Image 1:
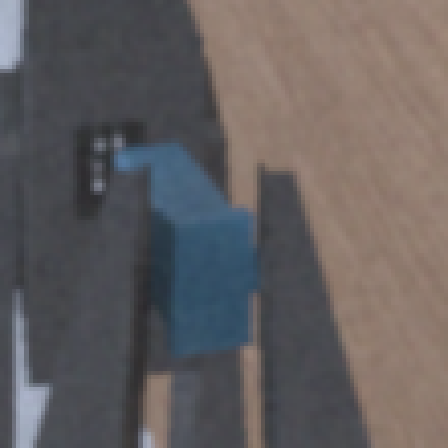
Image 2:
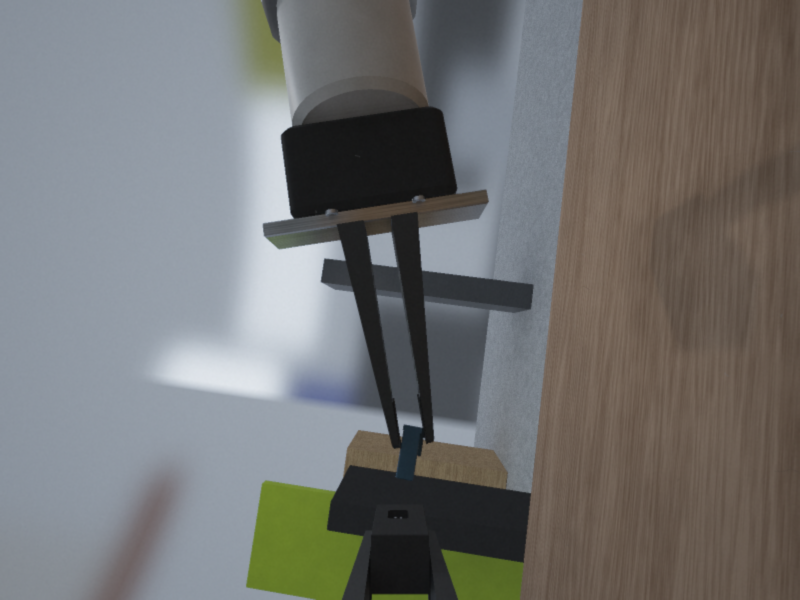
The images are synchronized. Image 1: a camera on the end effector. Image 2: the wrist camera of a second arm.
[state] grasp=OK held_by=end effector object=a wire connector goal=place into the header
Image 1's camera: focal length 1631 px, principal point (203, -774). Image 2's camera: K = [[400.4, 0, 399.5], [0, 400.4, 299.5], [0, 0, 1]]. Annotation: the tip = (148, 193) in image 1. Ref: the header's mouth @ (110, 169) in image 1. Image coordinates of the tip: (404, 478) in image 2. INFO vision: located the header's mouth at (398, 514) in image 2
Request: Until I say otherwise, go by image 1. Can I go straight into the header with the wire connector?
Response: Not yet. Tilt the wire connector's back end 11° to the left, pivoting on its tip. Twist it 2° anticlockwise, as seen from its back end. Shift the wire connector 3.0 mm to the left and 2.5 mm away from the viewer. Then guide it straight in.
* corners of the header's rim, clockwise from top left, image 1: (74, 124), (146, 119), (146, 214), (74, 220)
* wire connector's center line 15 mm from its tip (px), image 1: (200, 266)
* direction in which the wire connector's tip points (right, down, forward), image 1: [-0.33, 0.14, 0.93]
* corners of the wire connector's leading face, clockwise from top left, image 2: (396, 474), (413, 478), (413, 481), (395, 477)
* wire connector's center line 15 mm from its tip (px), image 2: (411, 435)
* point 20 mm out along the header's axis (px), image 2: (398, 454)
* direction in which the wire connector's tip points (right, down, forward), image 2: [-0.17, 0.94, -0.28]
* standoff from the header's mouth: 11.2 mm
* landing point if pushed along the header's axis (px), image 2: (404, 511)
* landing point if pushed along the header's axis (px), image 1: (134, 135)
